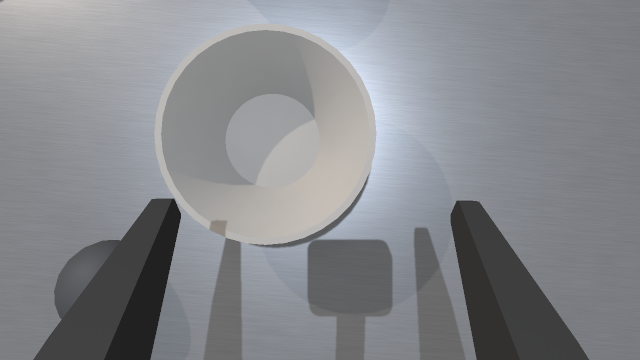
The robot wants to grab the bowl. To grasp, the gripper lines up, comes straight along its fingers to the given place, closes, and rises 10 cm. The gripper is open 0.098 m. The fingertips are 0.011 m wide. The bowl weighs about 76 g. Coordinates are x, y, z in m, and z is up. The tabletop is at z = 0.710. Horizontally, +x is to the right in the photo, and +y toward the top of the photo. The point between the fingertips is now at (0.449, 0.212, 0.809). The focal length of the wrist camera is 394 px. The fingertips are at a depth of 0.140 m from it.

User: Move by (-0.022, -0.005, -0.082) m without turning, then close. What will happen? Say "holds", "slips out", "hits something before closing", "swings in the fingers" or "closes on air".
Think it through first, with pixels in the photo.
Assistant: Open fingertips: (191, 207) and (365, 208)
Their height above the table: 0.017 m
Way in: clear.
The fingers overlap it by 0.025 m from their tips.
They meet a corner or a slope.
That's too steep for friction to hold.
Answer: slips out

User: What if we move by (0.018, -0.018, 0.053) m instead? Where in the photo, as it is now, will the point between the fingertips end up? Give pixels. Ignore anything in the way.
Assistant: (393, 299)

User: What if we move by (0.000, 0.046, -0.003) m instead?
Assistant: (315, 81)

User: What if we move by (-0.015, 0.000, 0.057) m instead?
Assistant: (243, 220)
